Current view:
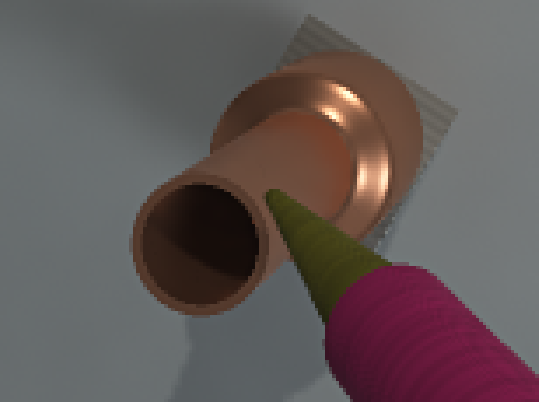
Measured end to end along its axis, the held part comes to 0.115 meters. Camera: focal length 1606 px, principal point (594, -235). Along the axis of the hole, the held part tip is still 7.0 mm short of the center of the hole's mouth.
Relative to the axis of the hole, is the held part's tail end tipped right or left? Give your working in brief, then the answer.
Tip at (273, 196)
50 mm back along its center line: (399, 341)
If it were straight, that would be at (131, 308)
The difference has a component of 246.4 px right
At about 9.42 px/mm, that's 246.4 / 9.42 = 26.2 mm
Its tail end leans asin(26.2 / 50) = 32° that way, so its tip points left
Final answer: right
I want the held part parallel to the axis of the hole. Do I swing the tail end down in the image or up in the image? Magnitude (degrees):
6 deg up
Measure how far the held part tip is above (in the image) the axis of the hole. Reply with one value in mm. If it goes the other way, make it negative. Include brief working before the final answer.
Tip at (273, 196), hole at (200, 244)
Gap along the axis ≈ 7.0 mm
Pushed straight in, it lands at (288, 184)
Its miss has a component of 61.7 px up in the image
Scale that way ≈ 7.32 px/mm
Offset = 61.7 / 7.32 = 8.4 mm
Final answer: 8.4
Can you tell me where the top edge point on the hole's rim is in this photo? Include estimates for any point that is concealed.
(200, 184)
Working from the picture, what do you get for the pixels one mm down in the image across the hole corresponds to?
7.3
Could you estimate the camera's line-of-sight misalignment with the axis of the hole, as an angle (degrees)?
23
